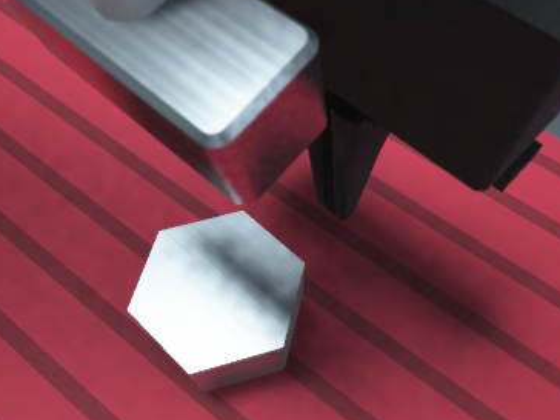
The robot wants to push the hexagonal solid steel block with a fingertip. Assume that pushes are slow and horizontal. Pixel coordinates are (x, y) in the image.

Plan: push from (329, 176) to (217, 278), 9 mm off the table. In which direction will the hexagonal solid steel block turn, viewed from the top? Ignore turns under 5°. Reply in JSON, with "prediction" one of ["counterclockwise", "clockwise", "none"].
{"prediction": "counterclockwise"}
